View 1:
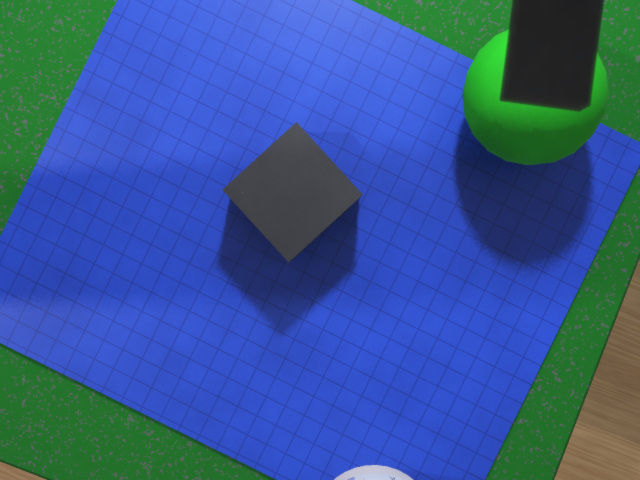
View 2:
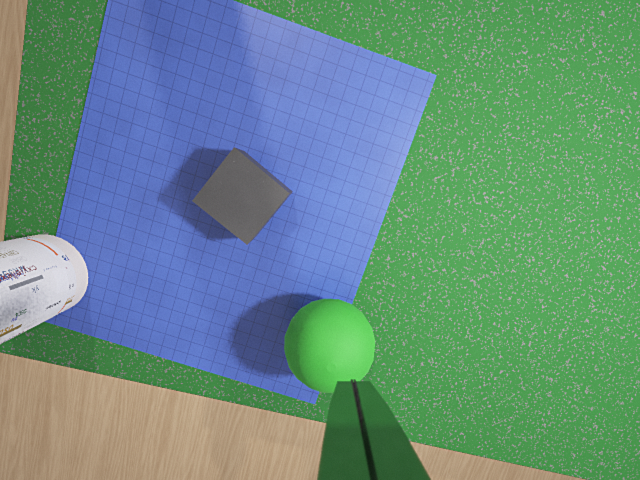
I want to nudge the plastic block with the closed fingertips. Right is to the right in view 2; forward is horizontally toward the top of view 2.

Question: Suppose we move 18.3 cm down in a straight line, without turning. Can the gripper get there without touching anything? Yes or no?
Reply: Yes
